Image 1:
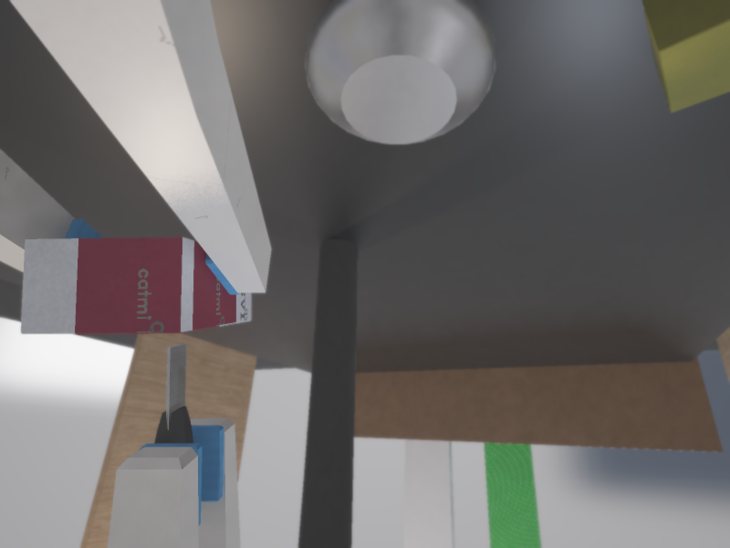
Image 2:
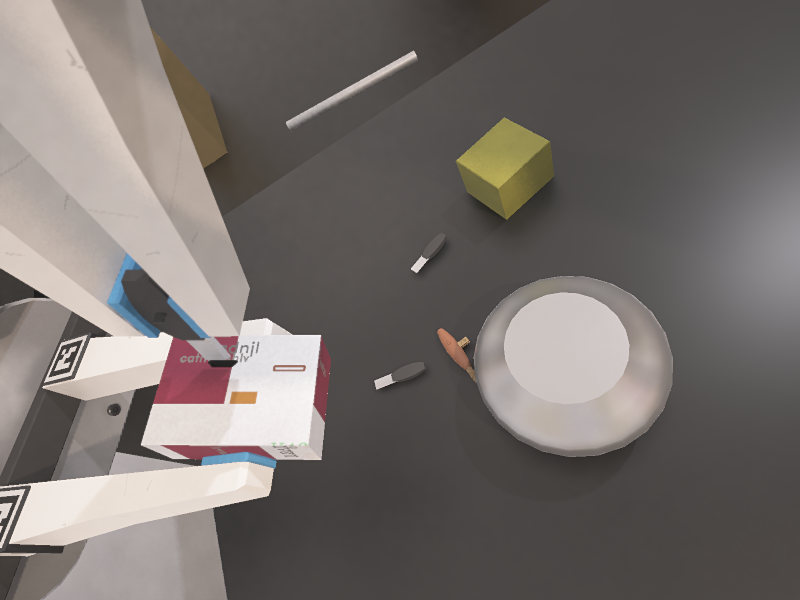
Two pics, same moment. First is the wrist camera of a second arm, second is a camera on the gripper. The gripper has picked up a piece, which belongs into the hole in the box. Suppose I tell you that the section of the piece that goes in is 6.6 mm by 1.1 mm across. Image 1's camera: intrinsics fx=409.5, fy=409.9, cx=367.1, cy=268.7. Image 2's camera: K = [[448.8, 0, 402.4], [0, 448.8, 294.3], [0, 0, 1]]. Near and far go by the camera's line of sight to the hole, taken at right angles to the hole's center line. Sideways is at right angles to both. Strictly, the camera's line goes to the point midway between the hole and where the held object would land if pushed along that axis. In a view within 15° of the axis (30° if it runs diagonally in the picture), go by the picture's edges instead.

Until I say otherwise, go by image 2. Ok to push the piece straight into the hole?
Yes. It's lined up and straight, so slide it straight in.
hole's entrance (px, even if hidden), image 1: (176, 327)
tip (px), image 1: (176, 345)
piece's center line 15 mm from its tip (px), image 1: (174, 422)
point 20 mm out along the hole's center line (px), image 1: (174, 429)
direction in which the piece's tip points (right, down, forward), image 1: [-0.01, -1.00, 0.07]
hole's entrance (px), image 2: (222, 363)
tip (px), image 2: (216, 358)
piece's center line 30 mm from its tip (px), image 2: (153, 292)
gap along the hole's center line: 3.6 mm
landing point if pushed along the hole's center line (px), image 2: (222, 363)
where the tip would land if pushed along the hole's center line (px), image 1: (176, 327)
